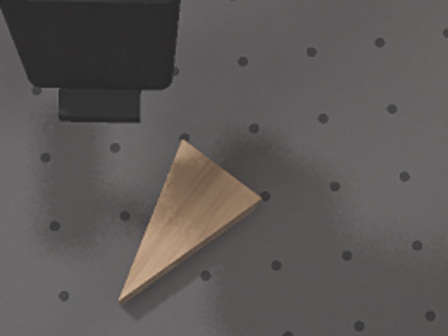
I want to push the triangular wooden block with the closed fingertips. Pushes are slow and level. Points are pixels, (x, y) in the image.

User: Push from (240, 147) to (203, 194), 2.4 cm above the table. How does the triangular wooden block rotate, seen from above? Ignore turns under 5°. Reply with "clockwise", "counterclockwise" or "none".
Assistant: none
